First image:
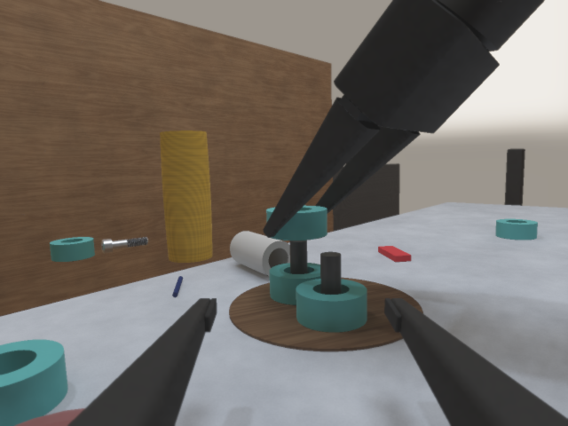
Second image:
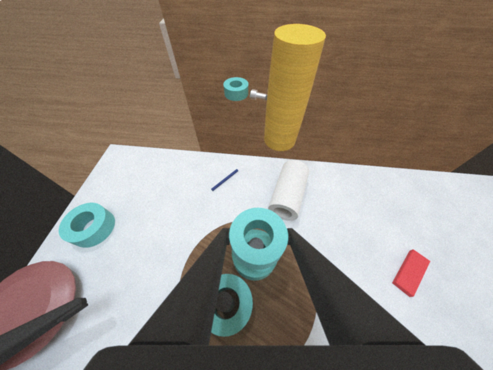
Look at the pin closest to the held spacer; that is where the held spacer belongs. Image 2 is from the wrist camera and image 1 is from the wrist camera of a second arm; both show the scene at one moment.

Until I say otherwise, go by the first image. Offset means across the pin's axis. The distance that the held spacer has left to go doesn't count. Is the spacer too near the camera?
No

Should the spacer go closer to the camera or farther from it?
Closer

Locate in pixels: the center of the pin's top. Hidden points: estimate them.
(298, 240)

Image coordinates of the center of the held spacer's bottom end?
(297, 234)

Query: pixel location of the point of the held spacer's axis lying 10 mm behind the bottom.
(296, 222)

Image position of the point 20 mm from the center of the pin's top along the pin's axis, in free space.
(297, 216)

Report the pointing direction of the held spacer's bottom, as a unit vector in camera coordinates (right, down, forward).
[0.03, 0.99, 0.13]

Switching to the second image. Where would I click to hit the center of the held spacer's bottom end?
(257, 241)

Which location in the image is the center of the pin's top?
(256, 244)

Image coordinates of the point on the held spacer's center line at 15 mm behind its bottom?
(258, 236)

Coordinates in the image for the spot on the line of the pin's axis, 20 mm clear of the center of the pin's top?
(257, 238)

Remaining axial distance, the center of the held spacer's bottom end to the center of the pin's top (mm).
4 mm

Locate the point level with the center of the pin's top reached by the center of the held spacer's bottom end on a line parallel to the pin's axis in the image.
(257, 243)

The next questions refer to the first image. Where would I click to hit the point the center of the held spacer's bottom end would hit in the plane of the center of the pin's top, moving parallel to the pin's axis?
(297, 240)
